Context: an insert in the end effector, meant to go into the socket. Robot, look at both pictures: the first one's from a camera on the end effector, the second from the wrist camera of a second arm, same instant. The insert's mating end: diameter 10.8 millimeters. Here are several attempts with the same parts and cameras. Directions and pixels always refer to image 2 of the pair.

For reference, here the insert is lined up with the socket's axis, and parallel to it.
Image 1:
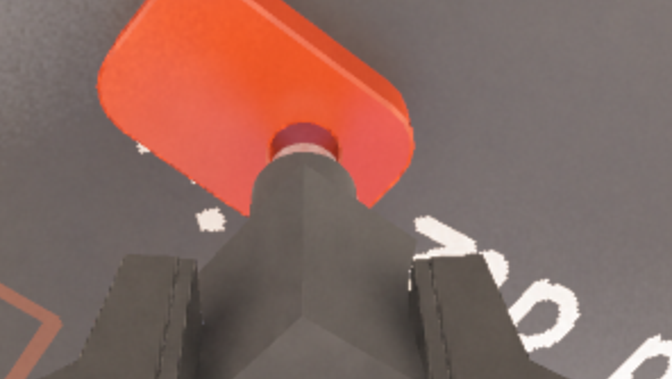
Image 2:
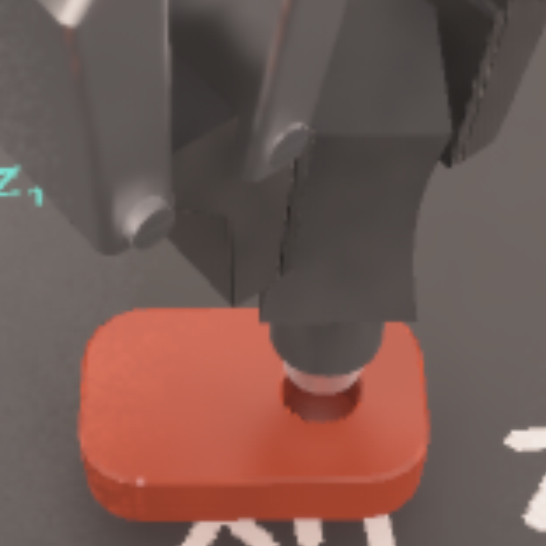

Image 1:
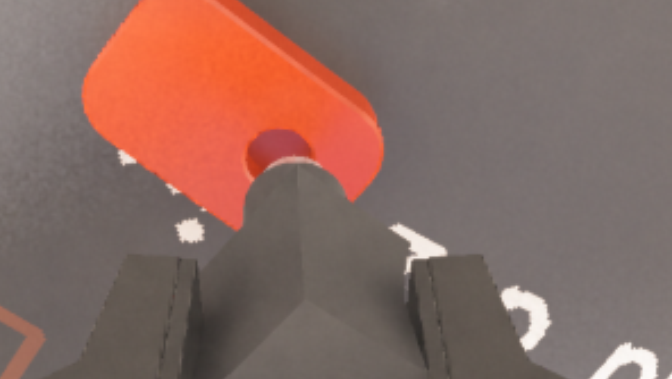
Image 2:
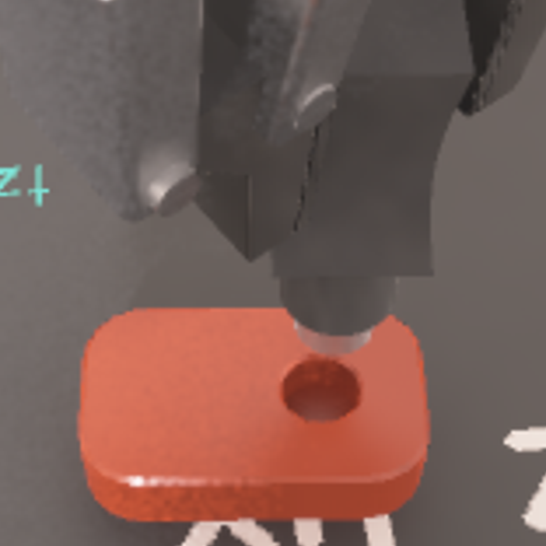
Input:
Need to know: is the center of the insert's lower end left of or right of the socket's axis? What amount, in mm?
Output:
Right, 1.0 mm
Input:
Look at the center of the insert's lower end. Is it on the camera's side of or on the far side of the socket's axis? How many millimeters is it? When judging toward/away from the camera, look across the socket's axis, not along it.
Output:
Far side, 2.2 mm
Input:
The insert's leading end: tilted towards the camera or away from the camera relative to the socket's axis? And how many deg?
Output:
0°
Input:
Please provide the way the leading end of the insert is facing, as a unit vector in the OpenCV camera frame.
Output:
[-0.01, 0.52, 0.85]
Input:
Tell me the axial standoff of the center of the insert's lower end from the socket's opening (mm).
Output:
11.5 mm
